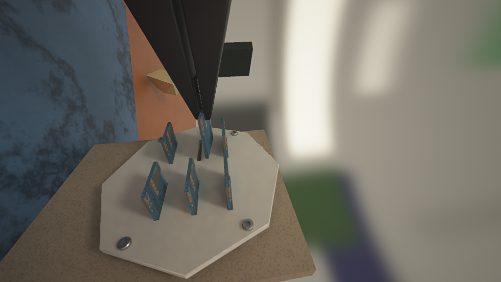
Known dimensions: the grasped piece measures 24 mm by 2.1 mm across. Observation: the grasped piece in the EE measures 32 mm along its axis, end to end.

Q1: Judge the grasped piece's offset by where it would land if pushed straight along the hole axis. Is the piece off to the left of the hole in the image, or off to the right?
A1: It's off to the right.
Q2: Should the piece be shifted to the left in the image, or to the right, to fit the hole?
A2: It should be shifted to the left.
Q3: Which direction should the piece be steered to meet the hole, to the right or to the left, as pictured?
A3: It should be steered to the left.
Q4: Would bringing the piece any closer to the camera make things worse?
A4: Yes
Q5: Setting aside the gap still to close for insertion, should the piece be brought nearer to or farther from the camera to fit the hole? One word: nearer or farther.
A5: farther
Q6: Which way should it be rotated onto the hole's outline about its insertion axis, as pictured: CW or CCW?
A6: CCW
